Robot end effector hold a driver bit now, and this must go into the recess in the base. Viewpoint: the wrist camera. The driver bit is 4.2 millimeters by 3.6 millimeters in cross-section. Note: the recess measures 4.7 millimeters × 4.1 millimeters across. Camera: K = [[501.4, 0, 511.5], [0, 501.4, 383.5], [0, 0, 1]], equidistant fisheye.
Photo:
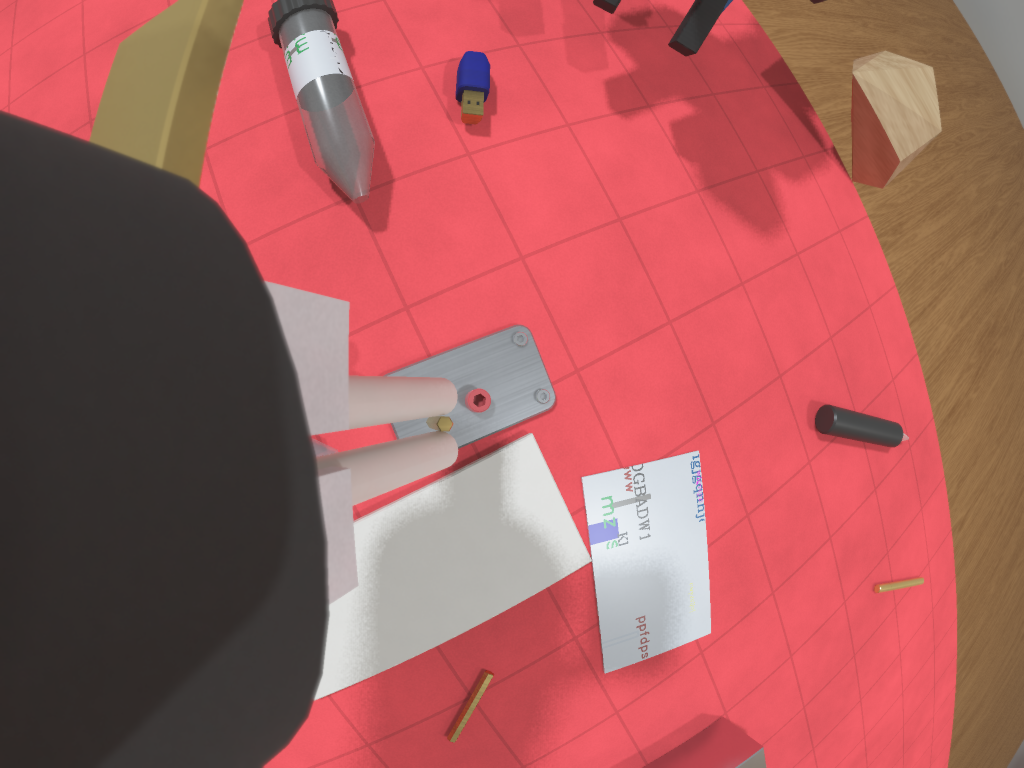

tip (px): (432, 421)
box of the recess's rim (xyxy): [473, 393, 485, 407]
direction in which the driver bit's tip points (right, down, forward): [-0.24, 0.06, 0.97]
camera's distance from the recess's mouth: 16.7 cm
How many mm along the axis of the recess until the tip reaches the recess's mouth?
Hard to tell when looking along the axis: probably 0 to 14 mm. A side view would help.
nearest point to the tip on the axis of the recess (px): (486, 399)
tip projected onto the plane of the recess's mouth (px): (429, 421)
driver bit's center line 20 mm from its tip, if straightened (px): (440, 422)
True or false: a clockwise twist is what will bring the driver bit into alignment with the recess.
False
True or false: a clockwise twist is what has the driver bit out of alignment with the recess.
True
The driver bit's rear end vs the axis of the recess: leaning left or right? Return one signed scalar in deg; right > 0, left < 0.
-1
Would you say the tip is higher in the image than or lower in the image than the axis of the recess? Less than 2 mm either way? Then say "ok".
lower
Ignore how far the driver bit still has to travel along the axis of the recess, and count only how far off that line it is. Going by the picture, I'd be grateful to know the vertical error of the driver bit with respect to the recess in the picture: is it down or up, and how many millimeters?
Down, 7.1 mm
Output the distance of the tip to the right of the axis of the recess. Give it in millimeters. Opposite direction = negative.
-16.8
